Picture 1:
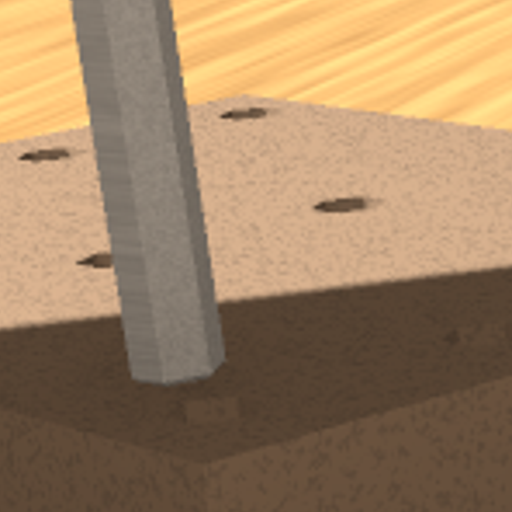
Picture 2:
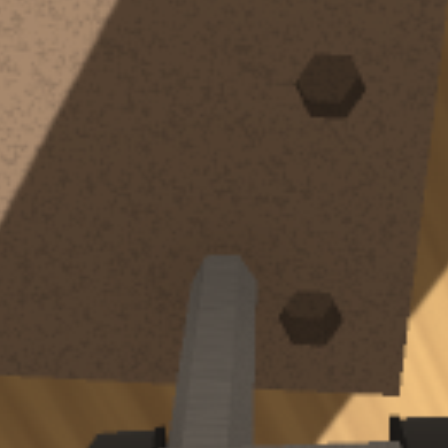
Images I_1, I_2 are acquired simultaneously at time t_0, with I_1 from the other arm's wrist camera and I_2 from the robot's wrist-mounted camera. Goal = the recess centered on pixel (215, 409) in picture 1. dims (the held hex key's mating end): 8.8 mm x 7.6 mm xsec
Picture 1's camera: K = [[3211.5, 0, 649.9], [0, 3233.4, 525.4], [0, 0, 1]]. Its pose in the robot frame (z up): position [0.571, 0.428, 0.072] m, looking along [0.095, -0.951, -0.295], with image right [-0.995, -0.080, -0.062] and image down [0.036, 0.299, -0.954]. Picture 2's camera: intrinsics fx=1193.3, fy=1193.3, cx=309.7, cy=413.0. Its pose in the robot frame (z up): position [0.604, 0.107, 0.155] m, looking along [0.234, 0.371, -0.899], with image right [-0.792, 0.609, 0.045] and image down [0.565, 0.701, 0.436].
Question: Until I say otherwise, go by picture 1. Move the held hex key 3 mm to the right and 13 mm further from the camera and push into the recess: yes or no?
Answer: No. That move goes the wrong way. Tilt the held hex key's tail end 3 deg to the right, pivoting on its tip. Twist it 6 deg clockwise, as seen from its tail end. Shift the held hex key 3 mm to the right and 13 mm nearer to the camera. Then guide it straight in.

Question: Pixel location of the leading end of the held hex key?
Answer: [179, 374]

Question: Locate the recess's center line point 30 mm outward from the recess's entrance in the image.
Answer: [179, 67]

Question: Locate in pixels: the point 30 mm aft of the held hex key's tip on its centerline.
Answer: [128, 47]

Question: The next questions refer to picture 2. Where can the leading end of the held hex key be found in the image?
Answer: [224, 280]

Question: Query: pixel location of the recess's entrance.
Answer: [311, 318]

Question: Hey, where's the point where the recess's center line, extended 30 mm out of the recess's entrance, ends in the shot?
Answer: [323, 412]

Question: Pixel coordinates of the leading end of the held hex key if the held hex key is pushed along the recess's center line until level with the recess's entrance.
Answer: [224, 279]

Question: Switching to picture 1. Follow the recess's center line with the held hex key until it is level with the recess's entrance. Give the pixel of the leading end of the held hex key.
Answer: [180, 377]

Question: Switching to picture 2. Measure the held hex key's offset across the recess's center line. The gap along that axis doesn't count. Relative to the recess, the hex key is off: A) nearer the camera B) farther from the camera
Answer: A

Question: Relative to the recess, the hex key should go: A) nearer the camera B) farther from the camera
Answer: B
